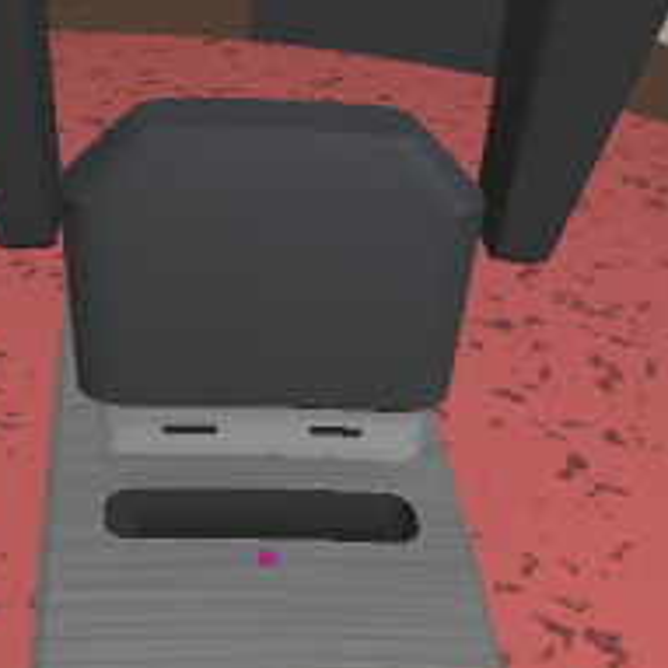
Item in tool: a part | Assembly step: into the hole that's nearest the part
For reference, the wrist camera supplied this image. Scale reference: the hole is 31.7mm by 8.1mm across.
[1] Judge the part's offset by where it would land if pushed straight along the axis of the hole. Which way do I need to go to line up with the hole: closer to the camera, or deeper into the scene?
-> Closer to the camera.

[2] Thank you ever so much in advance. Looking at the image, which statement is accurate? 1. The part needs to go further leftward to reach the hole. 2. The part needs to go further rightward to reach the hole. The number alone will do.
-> 2

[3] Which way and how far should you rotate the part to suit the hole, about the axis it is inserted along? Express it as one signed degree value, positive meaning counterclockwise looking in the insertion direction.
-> +2°

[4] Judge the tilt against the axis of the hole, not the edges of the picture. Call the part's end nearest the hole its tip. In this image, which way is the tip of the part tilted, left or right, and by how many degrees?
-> Right, 2 degrees

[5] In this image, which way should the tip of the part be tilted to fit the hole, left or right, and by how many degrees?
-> Left, 2 degrees
